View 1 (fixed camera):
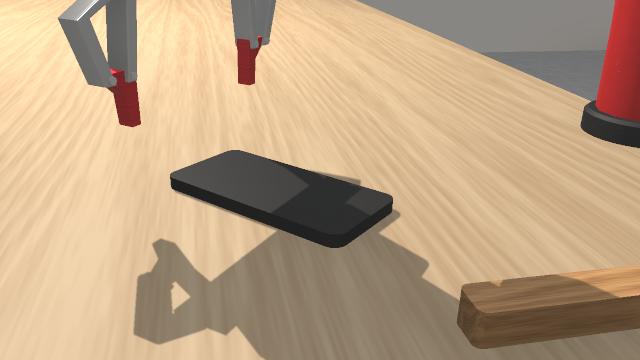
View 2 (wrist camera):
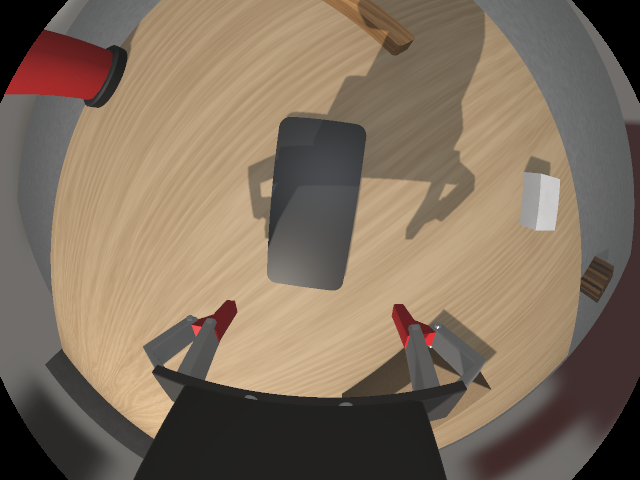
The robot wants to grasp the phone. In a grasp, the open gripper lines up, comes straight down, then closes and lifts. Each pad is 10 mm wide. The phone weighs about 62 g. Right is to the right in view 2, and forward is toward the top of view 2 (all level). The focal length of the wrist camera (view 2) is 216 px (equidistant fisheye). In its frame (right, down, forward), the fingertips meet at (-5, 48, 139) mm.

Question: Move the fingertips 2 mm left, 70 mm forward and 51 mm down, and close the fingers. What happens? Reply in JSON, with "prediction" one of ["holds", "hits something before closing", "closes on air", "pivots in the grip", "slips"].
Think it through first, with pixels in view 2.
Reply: Open fingertips: (247, 198) and (381, 197)
Their height above the table: 5 mm
Way in: clear.
The fingers overlap it by 4 mm from their tips.
Width at the pads: 67 mm
Once gripped, the pads press on it about 5° from head-on.
Weight: about 62 g
Center of mass: (312, 207), 9 mm horizontally from the middle of where it's gripped
The pads can hold that.
Answer: {"prediction": "holds"}

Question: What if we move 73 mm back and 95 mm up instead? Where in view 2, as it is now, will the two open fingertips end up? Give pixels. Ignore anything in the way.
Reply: (220, 467) and (395, 478)

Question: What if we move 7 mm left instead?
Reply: (228, 305) and (383, 310)

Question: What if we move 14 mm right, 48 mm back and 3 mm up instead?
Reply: (263, 357) and (399, 358)
